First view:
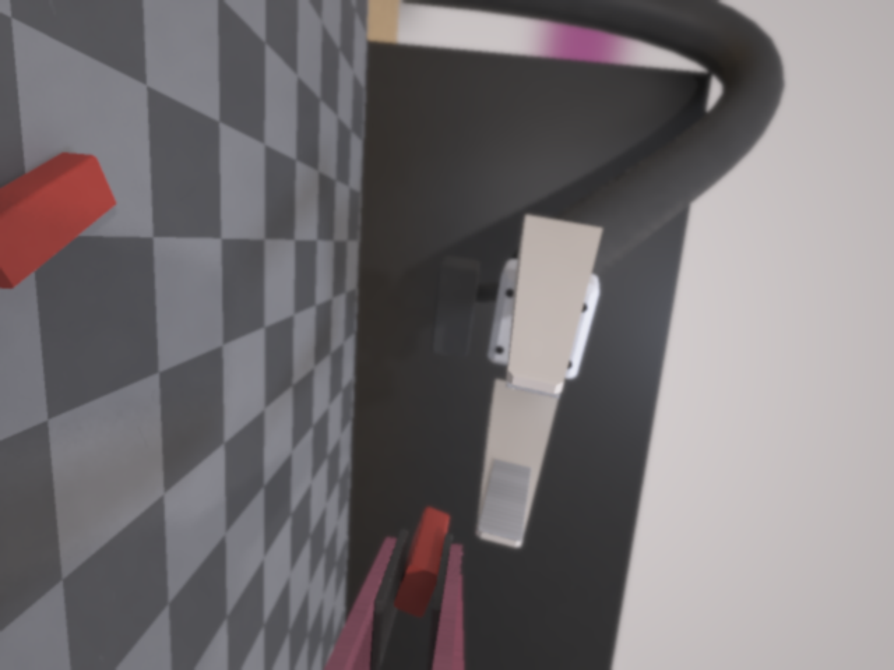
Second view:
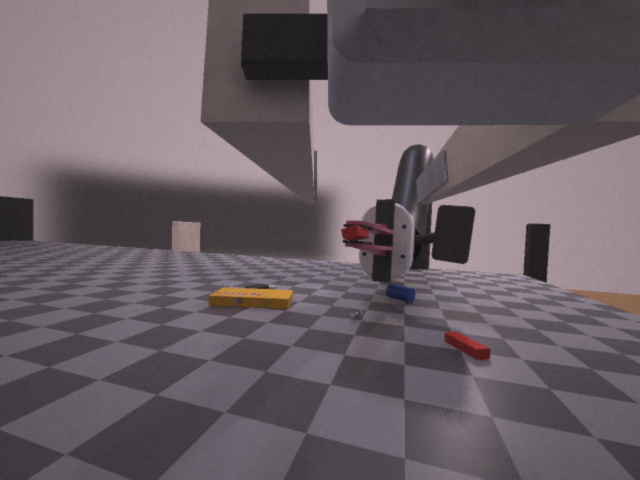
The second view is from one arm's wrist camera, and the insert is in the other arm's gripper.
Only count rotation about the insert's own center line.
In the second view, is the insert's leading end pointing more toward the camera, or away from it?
Toward
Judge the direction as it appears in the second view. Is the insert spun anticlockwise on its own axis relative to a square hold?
Yes
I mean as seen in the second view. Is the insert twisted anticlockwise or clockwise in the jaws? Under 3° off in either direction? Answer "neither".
Anticlockwise
